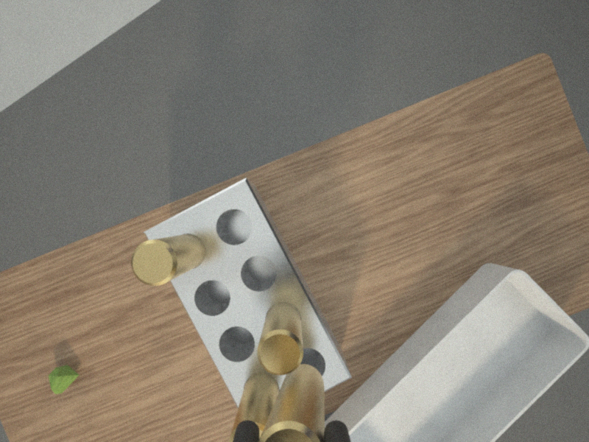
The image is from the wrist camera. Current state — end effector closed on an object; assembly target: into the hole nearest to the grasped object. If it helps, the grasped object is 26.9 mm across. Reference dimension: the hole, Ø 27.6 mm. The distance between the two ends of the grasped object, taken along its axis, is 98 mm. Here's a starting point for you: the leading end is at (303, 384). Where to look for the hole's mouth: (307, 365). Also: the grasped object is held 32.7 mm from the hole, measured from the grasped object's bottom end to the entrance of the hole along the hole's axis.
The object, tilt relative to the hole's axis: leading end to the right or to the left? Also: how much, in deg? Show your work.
Leading end at (303, 384)
50 mm back along its center line: (298, 413)
If it were straight, that would be at (307, 434)
The difference has a component of 7.0 px to the left
At about 1.93 px/mm, that's 7.0 / 1.93 = 3.6 mm
Its tail end leans asin(3.6 / 50) = 4° that way, so its leading end points to the right
Final answer: right, 4°

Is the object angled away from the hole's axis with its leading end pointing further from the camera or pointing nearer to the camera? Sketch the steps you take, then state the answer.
Leading end at (303, 384)
50 mm back along its center line: (298, 413)
If it were straight, that would be at (307, 434)
The difference has a component of 20.3 px nearer to the camera
At about 1.92 px/mm, that's 20.3 / 1.92 = 10.6 mm
Its tail end leans asin(10.6 / 50) = 12° that way, so its leading end points further from the camera
Final answer: further

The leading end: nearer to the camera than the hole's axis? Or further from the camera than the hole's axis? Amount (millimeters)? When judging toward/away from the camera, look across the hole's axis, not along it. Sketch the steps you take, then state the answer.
Leading end at (303, 384), hole at (307, 365)
Gap along the axis ≈ 32.7 mm
Pushed straight in, it lands at (302, 362)
Its miss has a component of 3.4 px nearer to the camera
Scale that way ≈ 1.3 px/mm
Offset = 3.4 / 1.3 = 2.6 mm
Final answer: nearer, 2.6 mm

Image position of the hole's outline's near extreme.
(306, 348)

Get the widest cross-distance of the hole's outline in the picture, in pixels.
36 px

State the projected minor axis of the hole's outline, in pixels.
35 px
